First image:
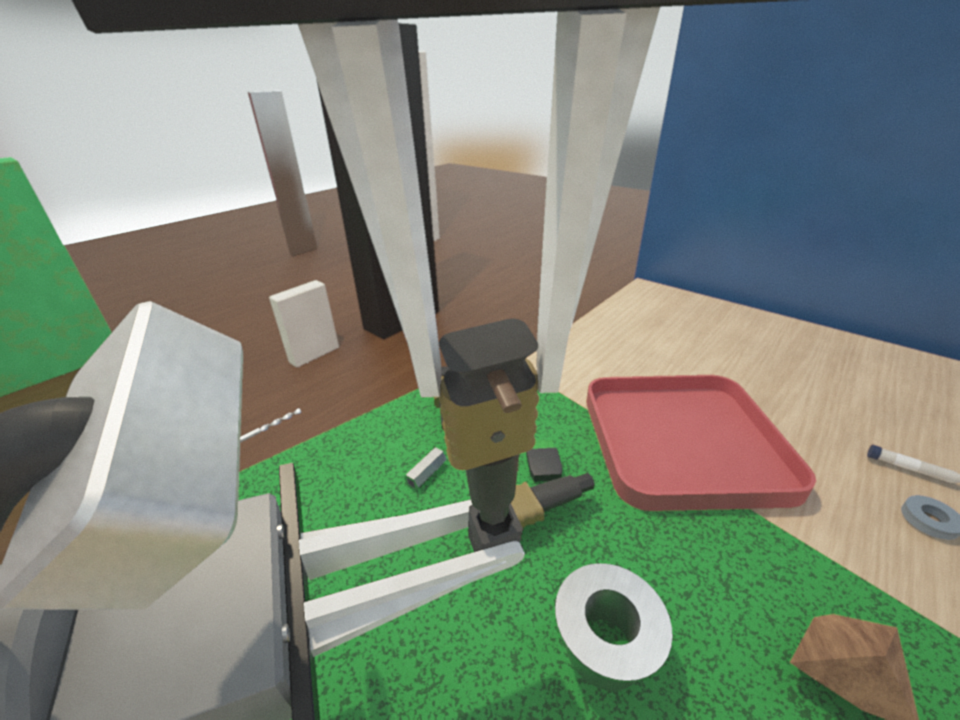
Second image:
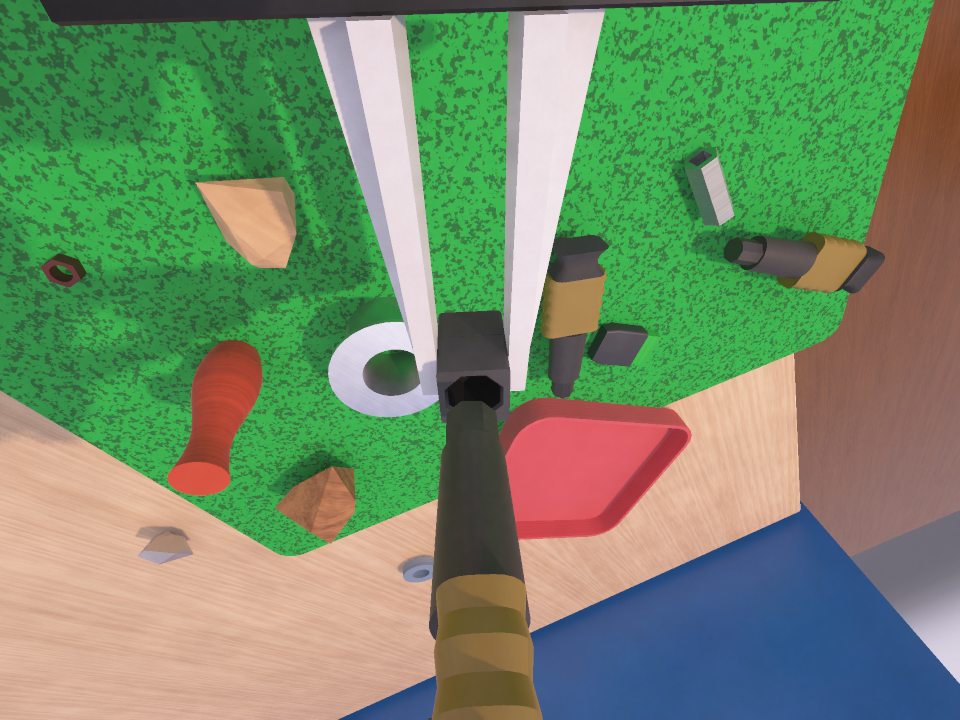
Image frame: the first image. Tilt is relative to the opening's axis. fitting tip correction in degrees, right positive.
-3

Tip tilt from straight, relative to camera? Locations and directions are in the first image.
2° away from the camera.

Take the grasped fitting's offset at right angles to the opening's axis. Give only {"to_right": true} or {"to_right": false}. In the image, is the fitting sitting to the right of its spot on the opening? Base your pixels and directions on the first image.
{"to_right": false}

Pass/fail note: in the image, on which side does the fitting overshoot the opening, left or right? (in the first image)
Left

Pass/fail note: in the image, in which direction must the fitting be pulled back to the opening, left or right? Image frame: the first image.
Right

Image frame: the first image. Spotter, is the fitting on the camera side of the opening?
Yes

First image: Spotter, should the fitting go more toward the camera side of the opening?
No

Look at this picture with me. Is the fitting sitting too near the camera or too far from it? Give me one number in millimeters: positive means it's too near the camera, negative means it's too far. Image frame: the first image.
+1.5 mm
